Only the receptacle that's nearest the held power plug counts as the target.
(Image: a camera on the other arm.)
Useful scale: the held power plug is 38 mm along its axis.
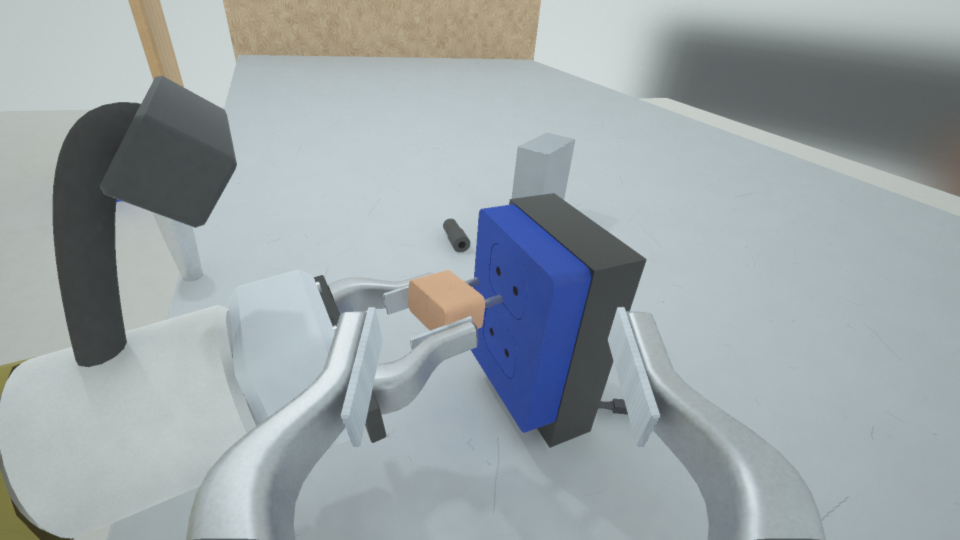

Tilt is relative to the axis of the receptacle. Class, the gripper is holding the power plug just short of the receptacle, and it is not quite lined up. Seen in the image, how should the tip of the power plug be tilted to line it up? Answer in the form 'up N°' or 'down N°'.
down 5°

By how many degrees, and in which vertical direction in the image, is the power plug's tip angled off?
5° up

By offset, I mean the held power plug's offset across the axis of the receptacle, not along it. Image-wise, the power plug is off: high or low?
Low

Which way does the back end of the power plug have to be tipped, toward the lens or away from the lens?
Away from the lens

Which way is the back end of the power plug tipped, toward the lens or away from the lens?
Toward the lens
